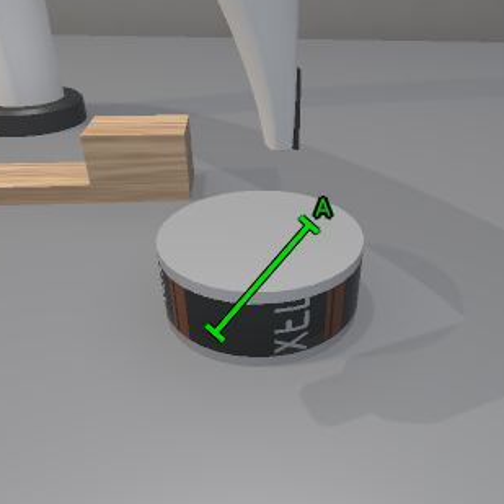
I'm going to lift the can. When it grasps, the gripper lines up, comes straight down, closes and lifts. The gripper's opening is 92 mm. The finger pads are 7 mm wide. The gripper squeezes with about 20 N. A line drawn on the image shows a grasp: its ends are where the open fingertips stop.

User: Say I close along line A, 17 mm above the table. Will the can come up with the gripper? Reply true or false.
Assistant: true
